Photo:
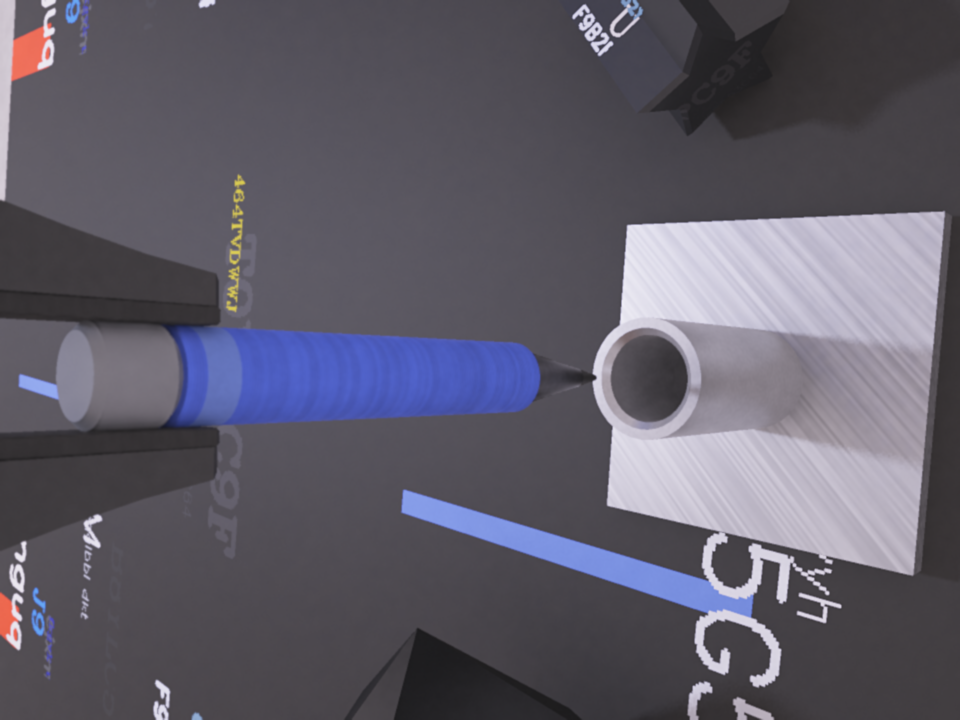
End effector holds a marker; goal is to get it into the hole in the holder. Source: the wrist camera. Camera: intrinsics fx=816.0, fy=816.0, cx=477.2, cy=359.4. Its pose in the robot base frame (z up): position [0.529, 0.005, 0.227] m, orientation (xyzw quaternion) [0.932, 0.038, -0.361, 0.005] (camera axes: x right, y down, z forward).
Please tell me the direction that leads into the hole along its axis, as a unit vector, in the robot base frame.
[0.00, 0.00, -1.00]
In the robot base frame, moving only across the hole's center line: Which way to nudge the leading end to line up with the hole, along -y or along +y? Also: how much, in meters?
0.0002 m +y
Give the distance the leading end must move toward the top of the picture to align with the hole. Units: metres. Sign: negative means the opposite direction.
-0.0001
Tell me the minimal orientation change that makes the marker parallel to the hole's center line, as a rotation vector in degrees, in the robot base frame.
[0, 0, 0]
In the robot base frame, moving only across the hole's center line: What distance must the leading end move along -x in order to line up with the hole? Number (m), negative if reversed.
-0.0043
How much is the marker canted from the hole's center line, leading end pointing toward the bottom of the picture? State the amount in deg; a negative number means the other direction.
0
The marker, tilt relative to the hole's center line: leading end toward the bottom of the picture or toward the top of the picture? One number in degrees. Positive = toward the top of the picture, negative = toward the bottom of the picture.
0
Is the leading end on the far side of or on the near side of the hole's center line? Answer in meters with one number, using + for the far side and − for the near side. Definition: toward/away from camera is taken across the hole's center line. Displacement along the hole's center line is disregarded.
0.0043
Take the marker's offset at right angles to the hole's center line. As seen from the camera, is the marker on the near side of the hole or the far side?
far
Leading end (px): (594, 377)
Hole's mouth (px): (644, 378)
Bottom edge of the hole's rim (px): (644, 422)
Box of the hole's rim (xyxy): [606, 334, 684, 422]
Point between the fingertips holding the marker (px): (203, 376)
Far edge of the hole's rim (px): (606, 378)
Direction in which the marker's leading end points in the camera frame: [0.67, 0.02, 0.74]
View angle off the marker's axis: 34°
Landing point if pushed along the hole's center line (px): (625, 377)
